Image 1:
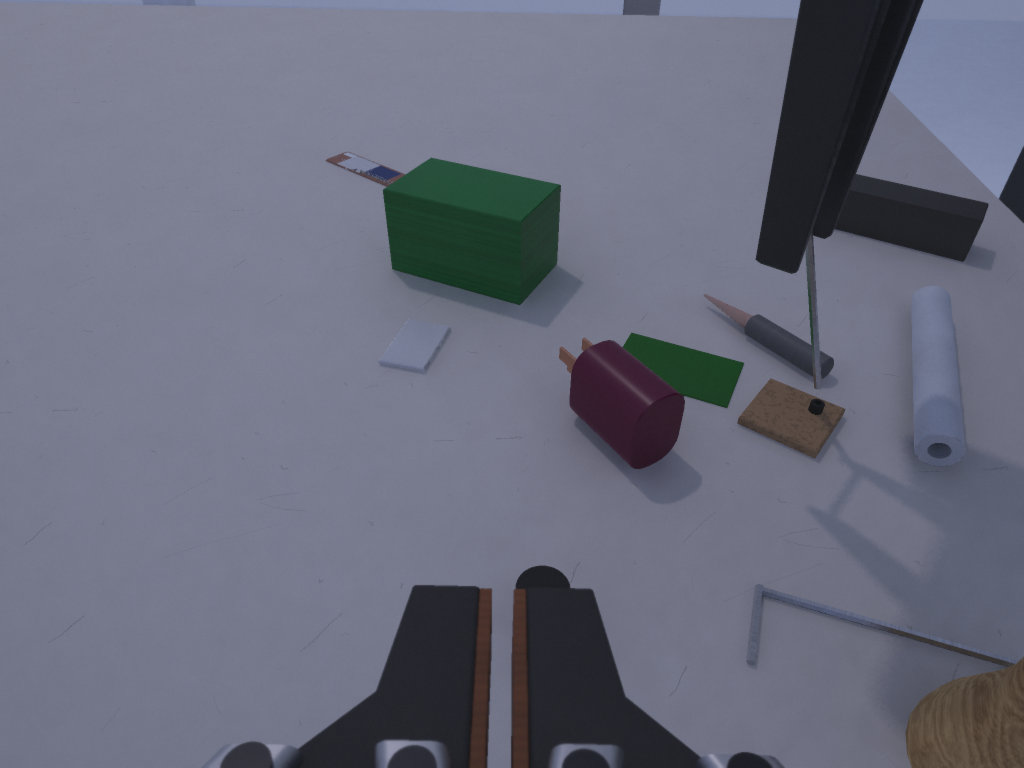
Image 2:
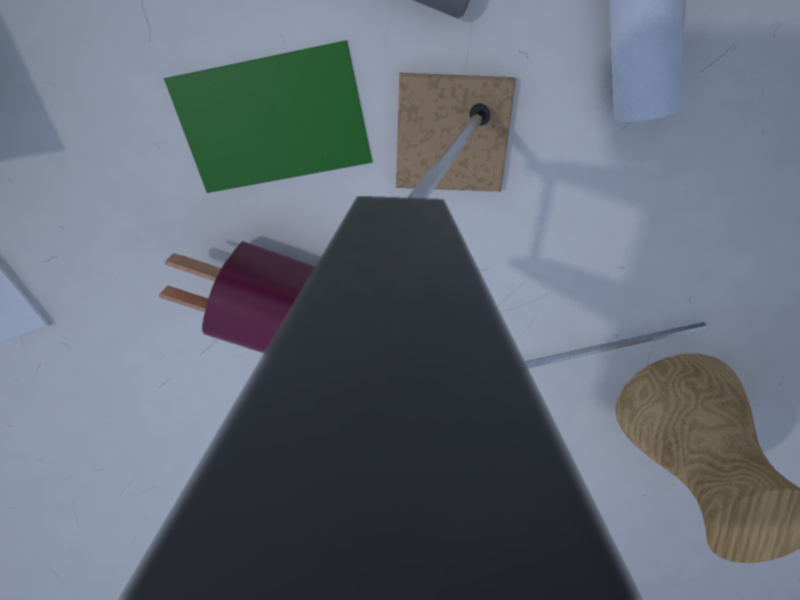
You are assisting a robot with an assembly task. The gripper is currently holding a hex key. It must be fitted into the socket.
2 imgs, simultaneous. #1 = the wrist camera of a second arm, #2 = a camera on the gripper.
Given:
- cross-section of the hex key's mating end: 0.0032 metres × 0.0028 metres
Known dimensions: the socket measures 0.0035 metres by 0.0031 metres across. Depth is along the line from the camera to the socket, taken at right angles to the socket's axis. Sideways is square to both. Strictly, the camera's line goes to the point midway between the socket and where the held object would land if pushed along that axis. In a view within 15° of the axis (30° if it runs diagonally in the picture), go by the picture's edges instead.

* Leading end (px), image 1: (818, 387)
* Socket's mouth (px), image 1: (818, 402)
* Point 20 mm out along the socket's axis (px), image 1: (831, 367)
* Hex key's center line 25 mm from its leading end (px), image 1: (815, 340)
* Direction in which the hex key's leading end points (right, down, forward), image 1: [0.28, 0.81, 0.52]
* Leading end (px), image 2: (476, 119)
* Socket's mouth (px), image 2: (480, 115)
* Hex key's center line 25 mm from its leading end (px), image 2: (458, 143)
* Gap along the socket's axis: 7.3 mm
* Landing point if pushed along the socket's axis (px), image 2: (473, 115)
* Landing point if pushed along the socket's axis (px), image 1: (813, 400)

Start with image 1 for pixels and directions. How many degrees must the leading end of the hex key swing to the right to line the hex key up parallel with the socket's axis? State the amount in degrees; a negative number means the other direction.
-17

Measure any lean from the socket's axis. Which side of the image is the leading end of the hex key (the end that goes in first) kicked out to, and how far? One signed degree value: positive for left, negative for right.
-17°

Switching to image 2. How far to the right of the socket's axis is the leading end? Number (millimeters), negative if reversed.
-2.1

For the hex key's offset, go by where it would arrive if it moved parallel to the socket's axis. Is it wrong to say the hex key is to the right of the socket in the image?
Yes
